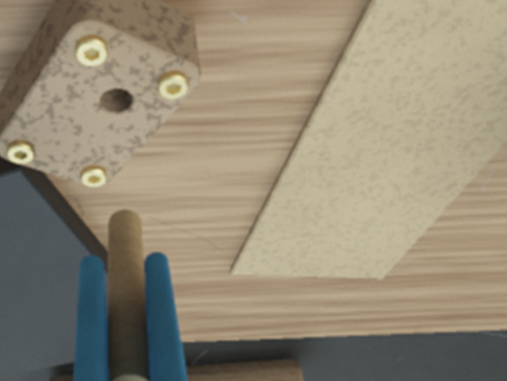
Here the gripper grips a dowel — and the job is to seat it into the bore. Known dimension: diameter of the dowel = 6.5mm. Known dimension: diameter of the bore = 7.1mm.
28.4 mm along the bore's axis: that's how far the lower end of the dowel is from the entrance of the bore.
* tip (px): (124, 223)
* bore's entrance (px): (116, 102)
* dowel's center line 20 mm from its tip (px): (126, 291)
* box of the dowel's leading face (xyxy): [108, 209, 141, 236]
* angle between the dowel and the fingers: 9.6 deg
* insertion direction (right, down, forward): [-0.03, -0.89, 0.46]
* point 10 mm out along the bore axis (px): (118, 139)
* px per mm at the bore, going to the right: 4.8
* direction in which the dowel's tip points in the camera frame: [0.00, -0.68, 0.73]
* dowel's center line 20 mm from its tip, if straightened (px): (129, 314)
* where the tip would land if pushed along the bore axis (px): (118, 112)
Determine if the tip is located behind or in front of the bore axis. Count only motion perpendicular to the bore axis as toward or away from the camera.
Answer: behind
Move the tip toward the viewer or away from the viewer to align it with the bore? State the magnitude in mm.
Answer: toward, 3.3 mm
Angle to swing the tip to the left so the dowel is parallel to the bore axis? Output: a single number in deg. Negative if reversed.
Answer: 1.0
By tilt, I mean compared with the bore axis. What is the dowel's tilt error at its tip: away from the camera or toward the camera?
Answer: The tip is off by 19.5° away from the camera.
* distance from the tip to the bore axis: 3.3 mm
